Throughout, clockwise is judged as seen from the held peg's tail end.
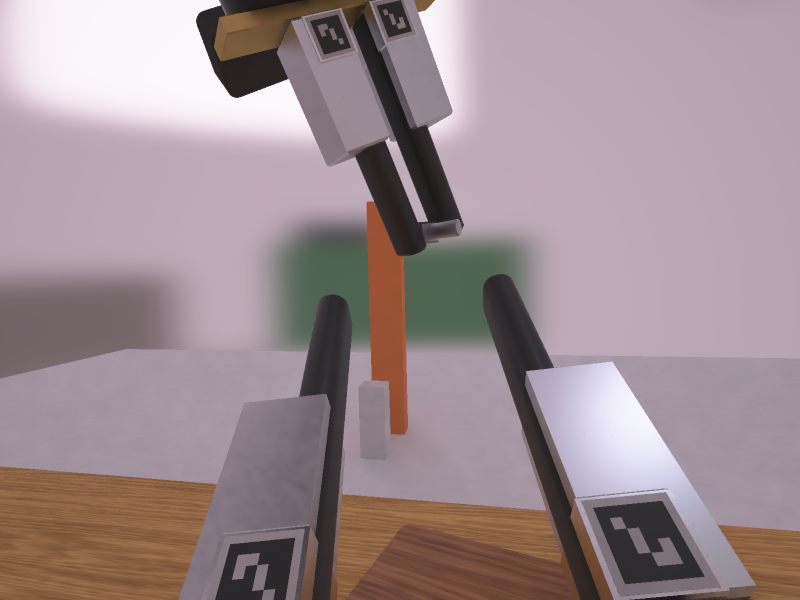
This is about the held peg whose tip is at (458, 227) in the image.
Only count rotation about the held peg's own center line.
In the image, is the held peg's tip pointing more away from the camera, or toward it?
toward

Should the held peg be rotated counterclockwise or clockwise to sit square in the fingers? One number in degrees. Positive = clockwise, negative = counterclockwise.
19
